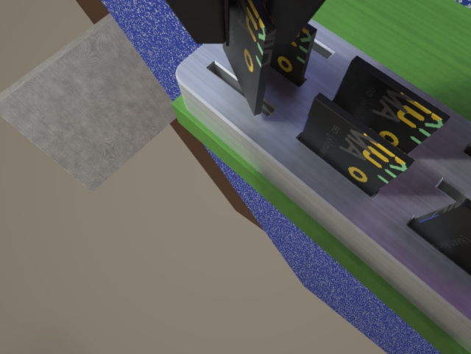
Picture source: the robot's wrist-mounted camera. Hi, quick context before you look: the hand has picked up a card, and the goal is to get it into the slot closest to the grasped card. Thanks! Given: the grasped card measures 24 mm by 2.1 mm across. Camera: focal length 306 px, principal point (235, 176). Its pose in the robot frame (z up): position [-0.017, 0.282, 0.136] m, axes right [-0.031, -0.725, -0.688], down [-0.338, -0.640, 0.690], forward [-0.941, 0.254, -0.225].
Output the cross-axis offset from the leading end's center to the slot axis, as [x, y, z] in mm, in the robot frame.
[0.0, 0.1, 0.3]
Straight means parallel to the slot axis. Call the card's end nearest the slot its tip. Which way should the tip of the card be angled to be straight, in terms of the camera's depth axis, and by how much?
Toward the camera, 3°
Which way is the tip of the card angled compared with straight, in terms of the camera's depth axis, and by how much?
Away from the camera, 3°
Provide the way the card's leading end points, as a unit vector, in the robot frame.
[-1.00, 0.07, -0.02]
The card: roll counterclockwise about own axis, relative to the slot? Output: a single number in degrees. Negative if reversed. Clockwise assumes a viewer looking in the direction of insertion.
-25
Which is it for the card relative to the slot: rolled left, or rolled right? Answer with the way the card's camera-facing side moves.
left
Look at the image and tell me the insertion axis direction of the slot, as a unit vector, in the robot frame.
[-1.00, 0.00, 0.00]
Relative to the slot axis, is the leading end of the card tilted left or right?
left
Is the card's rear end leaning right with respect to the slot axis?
yes
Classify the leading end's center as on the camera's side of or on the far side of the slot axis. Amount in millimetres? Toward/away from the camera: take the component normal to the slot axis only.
far side, 0.1 mm
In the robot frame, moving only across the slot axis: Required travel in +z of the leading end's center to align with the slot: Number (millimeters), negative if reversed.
0.3
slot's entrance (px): (240, 87)
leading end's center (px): (241, 80)
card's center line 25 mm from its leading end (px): (244, 10)
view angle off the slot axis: 36°
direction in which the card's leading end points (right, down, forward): [-0.01, 0.28, 0.96]
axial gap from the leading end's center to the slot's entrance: 3.3 mm
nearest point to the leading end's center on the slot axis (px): (240, 80)
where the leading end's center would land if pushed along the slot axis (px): (241, 87)
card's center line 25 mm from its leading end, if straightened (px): (239, 4)
